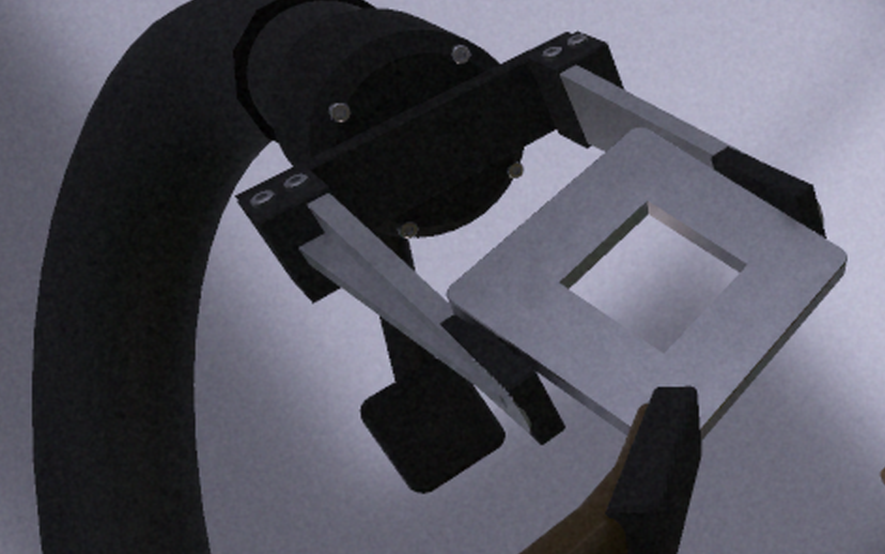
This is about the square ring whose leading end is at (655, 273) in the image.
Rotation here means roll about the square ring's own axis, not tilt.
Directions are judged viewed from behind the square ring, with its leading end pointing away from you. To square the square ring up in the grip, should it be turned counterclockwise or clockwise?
counterclockwise
